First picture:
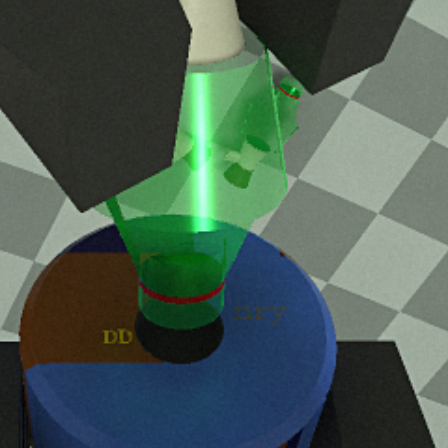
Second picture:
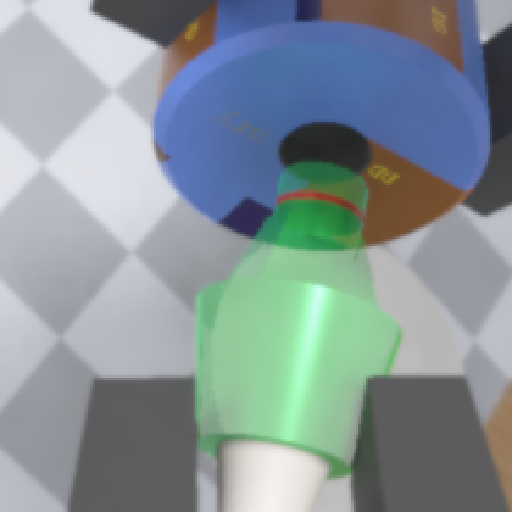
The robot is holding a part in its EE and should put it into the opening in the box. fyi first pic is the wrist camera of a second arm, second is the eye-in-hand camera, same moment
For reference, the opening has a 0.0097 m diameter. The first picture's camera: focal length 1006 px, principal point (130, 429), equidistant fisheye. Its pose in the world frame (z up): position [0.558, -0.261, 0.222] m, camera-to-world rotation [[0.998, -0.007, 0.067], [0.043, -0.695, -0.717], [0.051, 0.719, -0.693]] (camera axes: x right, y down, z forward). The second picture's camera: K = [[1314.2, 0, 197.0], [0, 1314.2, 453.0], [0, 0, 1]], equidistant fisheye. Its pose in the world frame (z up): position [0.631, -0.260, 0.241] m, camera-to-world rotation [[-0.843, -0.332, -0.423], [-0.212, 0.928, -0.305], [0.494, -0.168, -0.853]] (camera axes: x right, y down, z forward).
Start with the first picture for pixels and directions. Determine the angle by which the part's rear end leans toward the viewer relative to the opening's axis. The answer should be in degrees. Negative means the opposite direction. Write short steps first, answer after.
Tip at (181, 305)
20 mm back along its center line: (182, 142)
If it were straight, that would be at (194, 177)
The difference has a component of 40.7 px away from the viewer
At about 7.03 px/mm, that's 40.7 / 7.03 = 5.8 mm
Its rear end leans asin(5.8 / 20) = 17° that way, so its tip points toward the viewer
Answer: -17

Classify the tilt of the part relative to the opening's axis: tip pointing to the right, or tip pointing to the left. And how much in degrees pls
right, 4 deg
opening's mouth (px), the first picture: (179, 327)
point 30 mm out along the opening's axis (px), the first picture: (199, 131)
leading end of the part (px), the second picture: (324, 181)
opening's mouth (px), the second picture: (325, 153)
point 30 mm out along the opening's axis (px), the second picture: (321, 389)
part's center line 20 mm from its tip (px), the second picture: (292, 357)
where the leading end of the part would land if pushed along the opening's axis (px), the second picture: (325, 153)
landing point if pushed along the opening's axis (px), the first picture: (179, 327)
